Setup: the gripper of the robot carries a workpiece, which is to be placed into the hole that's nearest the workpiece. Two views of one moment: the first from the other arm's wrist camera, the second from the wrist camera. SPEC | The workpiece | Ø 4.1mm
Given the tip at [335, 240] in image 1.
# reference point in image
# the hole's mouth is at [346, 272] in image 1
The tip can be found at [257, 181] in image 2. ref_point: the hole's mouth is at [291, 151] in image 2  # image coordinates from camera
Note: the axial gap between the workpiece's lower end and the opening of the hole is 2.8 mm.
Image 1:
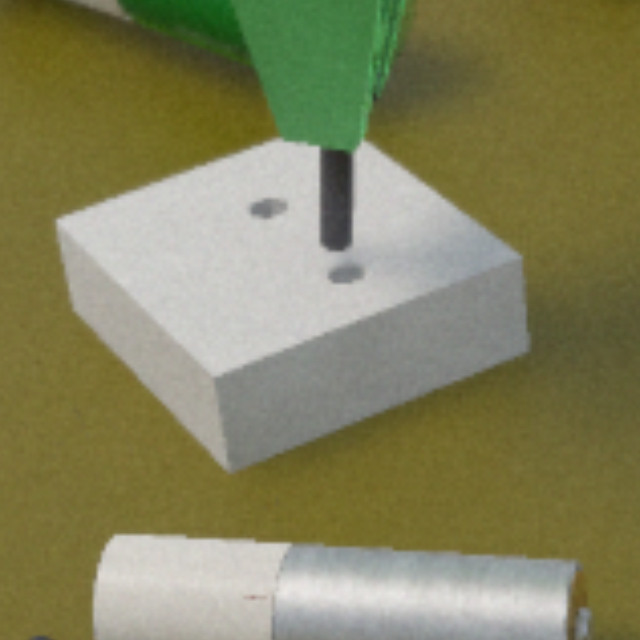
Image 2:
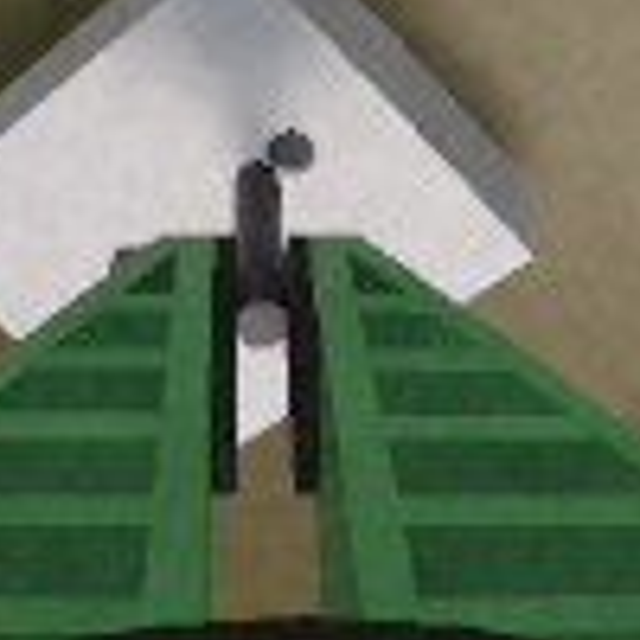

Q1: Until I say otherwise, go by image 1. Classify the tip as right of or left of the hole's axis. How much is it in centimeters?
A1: Left, 0.1 cm
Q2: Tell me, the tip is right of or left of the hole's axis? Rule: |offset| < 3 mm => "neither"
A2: neither
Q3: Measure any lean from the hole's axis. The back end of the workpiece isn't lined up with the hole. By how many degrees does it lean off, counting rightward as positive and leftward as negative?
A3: +6.8°
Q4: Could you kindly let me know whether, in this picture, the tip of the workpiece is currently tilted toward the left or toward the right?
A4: The tip is tilted toward the left.
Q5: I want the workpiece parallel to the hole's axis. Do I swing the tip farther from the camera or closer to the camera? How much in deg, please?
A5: Closer, 8.4°
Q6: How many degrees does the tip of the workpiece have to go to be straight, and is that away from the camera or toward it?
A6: 8.4°, toward the camera
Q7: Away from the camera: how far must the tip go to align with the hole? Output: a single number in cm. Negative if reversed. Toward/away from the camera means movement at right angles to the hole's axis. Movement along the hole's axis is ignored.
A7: -0.3
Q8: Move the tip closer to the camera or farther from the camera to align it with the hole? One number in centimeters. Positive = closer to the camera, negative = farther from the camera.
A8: 0.3
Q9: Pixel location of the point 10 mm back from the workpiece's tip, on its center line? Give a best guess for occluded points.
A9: [337, 175]
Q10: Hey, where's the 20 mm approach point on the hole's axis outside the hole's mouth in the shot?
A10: [327, 129]
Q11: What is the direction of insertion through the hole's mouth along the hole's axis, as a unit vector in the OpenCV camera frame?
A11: [0.12, 0.77, 0.62]
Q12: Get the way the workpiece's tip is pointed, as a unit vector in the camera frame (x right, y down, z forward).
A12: [-0.01, 0.68, 0.73]
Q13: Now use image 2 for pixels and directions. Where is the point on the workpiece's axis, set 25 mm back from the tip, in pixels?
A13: [261, 307]
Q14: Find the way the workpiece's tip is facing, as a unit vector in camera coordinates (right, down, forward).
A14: [-0.01, -0.54, 0.84]
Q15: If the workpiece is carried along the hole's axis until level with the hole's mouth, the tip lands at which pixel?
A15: [260, 165]
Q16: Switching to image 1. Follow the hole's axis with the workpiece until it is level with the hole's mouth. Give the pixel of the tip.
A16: [338, 260]
